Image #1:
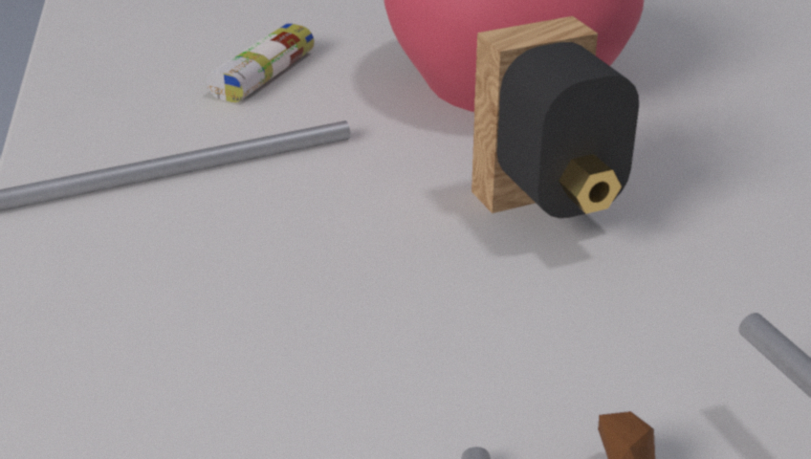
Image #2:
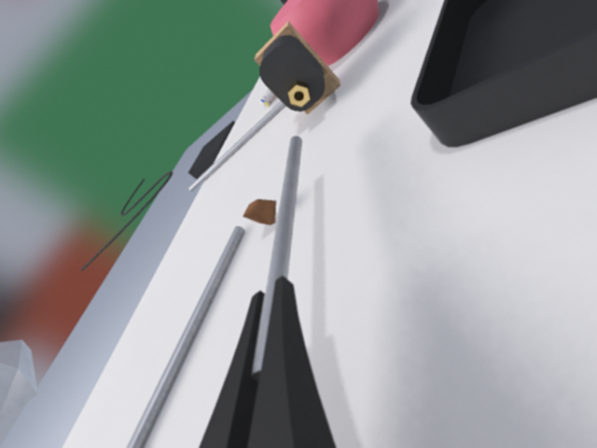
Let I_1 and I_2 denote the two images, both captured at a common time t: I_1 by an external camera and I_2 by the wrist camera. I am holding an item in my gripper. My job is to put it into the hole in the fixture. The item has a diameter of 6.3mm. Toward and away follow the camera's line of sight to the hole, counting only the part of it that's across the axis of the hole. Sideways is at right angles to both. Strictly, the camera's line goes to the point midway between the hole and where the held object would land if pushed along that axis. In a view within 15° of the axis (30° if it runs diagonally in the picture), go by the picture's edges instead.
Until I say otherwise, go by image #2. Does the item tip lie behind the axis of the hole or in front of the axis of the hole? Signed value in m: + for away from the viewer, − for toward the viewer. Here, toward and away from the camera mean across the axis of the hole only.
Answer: 0.000
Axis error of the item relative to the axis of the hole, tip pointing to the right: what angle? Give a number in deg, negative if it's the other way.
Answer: 2.2
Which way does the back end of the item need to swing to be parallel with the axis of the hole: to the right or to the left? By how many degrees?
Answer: Right, 2.2°
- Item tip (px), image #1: [750, 324]
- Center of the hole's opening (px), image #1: [599, 192]
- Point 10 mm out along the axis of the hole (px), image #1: [619, 210]
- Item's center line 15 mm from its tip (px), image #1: [794, 363]
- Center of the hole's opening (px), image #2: [299, 96]
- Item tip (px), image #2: [296, 141]
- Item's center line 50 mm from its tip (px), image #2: [288, 197]
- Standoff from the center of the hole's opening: 0.064 m
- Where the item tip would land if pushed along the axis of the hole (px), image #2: [298, 95]
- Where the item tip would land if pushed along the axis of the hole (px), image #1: [599, 190]
